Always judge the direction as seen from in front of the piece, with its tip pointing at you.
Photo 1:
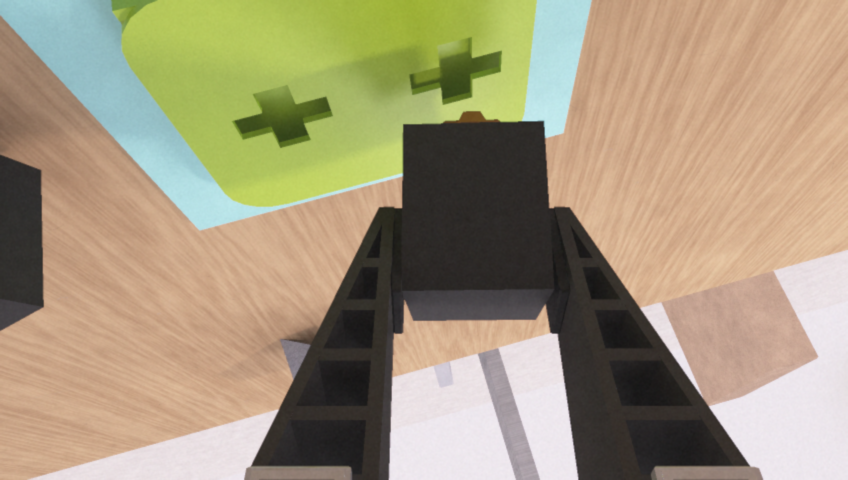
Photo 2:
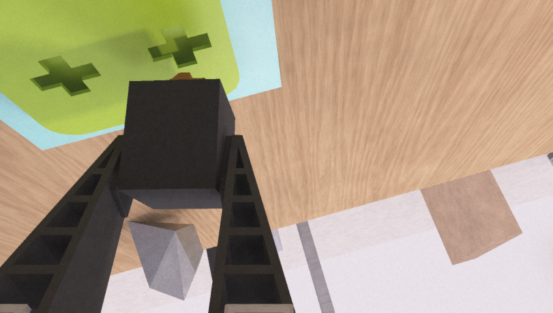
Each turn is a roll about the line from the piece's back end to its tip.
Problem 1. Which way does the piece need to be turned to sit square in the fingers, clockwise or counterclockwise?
counterclockwise
